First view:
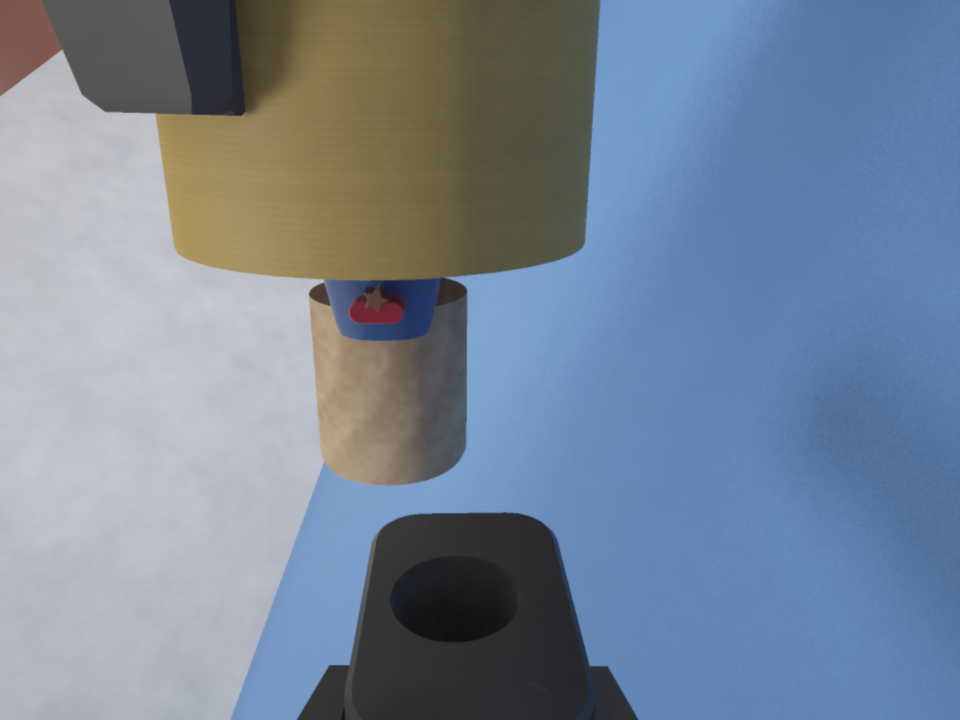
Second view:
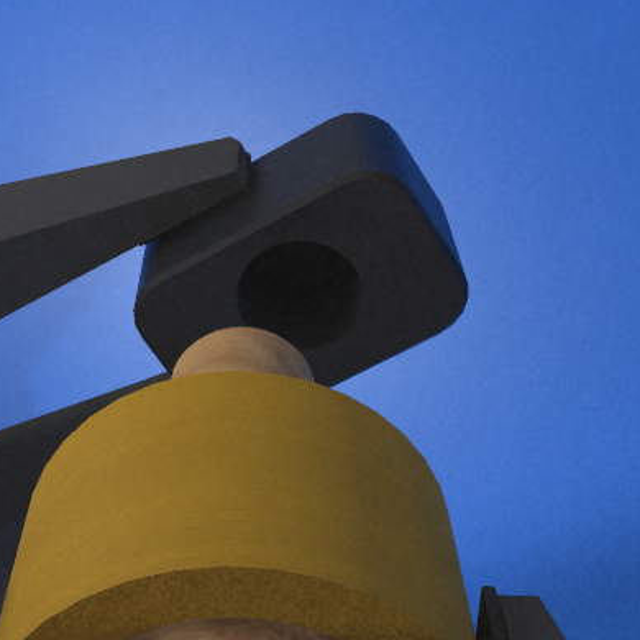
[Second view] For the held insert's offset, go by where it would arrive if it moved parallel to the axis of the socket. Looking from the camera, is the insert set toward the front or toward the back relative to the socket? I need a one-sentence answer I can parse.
It is set toward the front.

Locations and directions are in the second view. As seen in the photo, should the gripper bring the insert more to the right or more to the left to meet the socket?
It should bring it more to the right.
